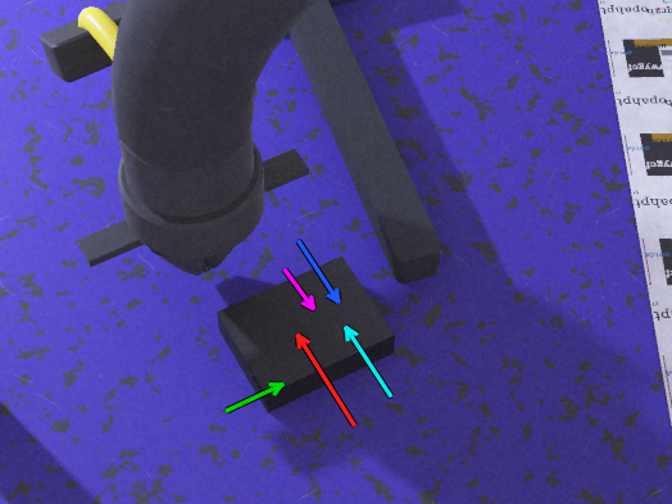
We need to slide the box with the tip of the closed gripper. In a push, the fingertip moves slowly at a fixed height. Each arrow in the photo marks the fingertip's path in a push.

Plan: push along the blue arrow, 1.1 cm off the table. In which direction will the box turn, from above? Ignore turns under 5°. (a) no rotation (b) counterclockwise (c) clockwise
c
